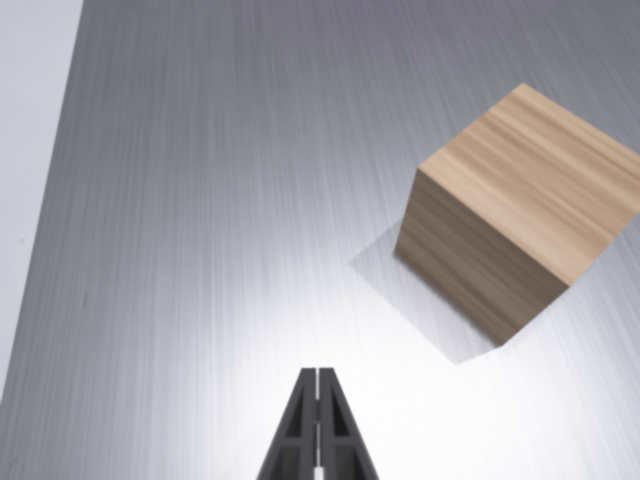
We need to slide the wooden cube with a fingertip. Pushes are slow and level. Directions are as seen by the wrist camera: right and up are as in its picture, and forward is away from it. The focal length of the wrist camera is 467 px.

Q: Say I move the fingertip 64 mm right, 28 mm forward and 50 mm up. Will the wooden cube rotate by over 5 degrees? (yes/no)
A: no

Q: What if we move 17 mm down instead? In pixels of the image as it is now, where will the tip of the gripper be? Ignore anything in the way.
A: (317, 452)

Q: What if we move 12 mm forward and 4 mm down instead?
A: (318, 388)
